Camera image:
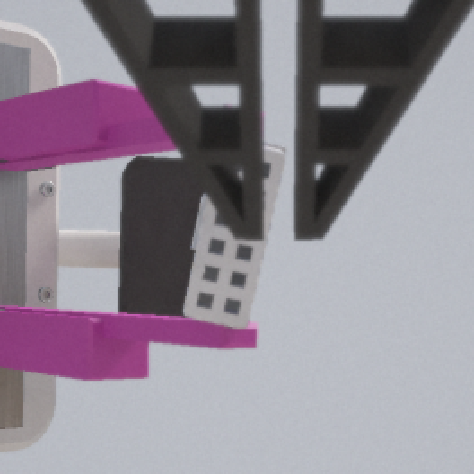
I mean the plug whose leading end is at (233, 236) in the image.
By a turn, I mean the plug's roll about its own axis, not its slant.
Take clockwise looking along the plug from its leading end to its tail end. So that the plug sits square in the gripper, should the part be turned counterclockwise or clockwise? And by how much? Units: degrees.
10.8 deg counterclockwise
